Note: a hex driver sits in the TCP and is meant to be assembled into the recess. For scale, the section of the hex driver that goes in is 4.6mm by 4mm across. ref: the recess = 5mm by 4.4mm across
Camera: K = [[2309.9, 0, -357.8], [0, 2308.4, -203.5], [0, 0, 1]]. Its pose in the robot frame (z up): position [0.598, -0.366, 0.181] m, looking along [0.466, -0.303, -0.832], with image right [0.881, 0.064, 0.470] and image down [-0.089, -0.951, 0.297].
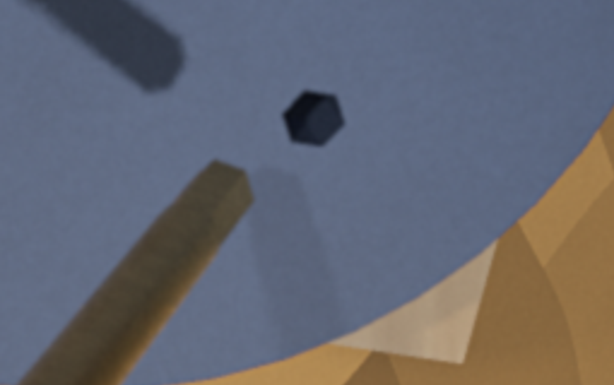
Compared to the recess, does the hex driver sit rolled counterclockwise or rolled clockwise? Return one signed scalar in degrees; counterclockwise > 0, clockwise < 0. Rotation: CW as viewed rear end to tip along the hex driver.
-1
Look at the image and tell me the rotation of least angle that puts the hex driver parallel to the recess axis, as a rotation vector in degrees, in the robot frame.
[1, 29, -1]
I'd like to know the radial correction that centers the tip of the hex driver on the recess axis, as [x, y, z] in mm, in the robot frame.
[8.0, 2.0, 4.1]
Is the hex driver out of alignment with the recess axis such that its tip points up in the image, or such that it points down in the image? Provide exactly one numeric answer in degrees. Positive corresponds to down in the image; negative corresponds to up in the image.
2
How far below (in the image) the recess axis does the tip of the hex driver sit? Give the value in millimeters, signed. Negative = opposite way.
1.5
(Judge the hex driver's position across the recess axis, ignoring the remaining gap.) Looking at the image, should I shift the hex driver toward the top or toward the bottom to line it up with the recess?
Shift it toward the top of the image.
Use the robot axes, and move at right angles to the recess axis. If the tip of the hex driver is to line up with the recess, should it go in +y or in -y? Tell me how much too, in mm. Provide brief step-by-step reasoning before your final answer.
Move right ≈ 9.1 mm, along [0.88, 0.06, 0.46]
Move down in the image ≈ -1.5 mm, along [0.03, -1.00, 0.08]
y: 9.1 × 0.06 + -1.5 × -1.0 = 2.0 mm
So: +y, 2.0 mm
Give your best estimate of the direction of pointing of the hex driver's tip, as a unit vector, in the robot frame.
[0.83, -0.06, -0.55]
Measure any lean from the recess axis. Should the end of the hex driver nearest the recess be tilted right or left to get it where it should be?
left
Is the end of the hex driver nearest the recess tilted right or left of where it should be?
right
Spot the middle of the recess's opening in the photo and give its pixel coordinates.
(313, 118)
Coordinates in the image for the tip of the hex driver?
(224, 188)
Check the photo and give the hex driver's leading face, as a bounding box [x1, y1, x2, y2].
[194, 159, 254, 217]
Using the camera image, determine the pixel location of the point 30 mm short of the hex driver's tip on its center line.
(98, 347)
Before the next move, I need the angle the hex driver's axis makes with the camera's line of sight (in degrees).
25°
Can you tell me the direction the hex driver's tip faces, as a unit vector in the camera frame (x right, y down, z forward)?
[0.47, -0.18, 0.86]
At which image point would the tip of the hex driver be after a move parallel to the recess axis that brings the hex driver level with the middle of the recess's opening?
(193, 137)
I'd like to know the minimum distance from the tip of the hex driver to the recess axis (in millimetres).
9.2 mm
